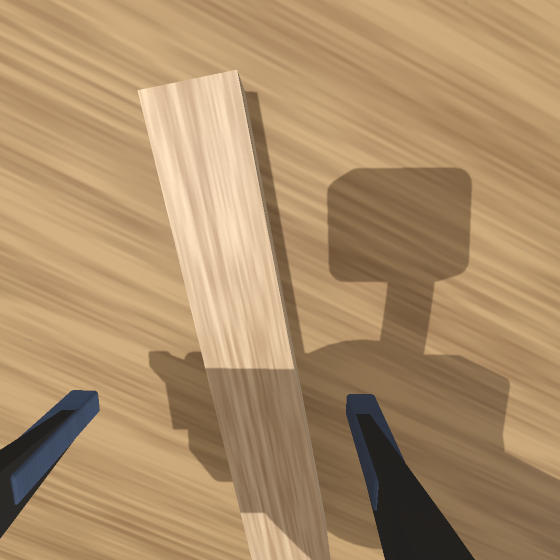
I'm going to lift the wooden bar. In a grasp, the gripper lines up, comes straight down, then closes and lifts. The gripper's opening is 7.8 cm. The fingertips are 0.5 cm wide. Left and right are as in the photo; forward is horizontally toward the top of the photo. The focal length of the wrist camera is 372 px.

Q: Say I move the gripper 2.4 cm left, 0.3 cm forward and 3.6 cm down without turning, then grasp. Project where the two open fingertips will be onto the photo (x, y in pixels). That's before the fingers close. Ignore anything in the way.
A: (84, 348) and (274, 351)

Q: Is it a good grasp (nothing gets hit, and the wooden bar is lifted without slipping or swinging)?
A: No.

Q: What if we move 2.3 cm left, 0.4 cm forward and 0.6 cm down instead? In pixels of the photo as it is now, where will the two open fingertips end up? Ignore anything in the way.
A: (37, 380) and (273, 383)

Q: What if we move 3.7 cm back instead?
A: (110, 500) and (341, 504)

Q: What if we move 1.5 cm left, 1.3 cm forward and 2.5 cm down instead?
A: (88, 334) and (295, 337)

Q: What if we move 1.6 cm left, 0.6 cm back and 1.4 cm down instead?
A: (76, 394) and (294, 397)

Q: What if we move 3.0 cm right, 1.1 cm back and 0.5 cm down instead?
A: (198, 422) and (431, 426)
